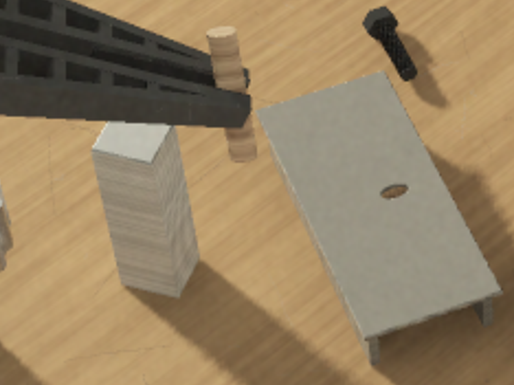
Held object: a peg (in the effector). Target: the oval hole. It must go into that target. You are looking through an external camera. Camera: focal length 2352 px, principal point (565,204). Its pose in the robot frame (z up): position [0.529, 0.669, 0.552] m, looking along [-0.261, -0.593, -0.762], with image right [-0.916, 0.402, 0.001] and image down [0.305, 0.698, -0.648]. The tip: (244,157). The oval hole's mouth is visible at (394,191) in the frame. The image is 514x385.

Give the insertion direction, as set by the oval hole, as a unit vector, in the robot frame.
[0.00, 0.00, -1.00]

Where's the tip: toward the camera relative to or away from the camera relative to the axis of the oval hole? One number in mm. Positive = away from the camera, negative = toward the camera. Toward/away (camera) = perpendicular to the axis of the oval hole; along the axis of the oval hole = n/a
-15

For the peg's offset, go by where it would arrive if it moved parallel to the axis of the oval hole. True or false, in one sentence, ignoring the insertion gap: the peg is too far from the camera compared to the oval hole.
False, it is not too far from the camera.

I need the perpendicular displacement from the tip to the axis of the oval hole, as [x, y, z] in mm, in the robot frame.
[-44.1, -4.2, 0.0]

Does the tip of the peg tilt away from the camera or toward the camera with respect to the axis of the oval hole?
Toward

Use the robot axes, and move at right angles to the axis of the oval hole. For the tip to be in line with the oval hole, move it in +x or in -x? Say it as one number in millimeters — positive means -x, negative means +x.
44

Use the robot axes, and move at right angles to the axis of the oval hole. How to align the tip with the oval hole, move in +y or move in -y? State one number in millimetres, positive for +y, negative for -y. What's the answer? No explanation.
-4
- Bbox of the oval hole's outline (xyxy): [380, 183, 408, 198]
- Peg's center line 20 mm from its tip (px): (234,105)
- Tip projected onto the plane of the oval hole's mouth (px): (257,247)
